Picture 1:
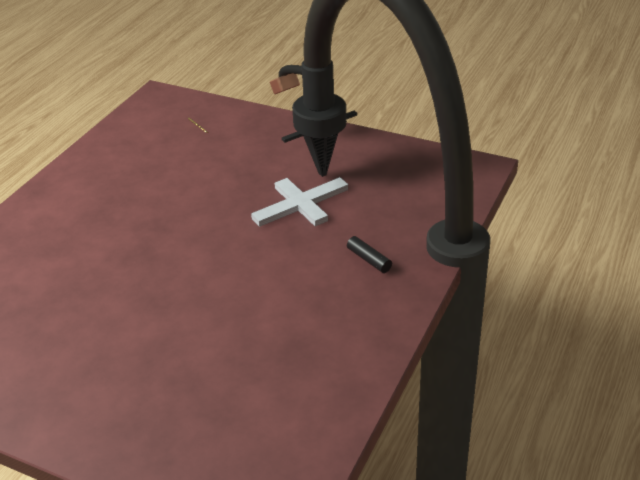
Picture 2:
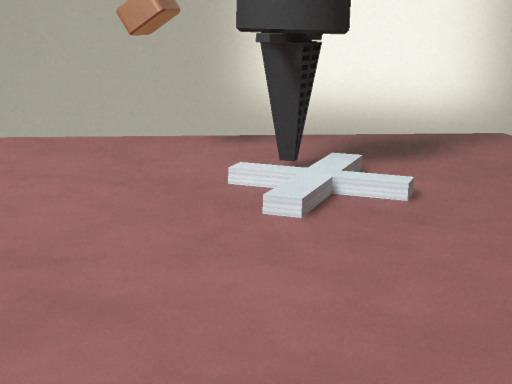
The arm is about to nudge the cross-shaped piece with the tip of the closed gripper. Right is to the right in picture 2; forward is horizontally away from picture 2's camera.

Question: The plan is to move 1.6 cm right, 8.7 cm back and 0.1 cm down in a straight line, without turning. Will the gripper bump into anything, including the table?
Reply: Yes
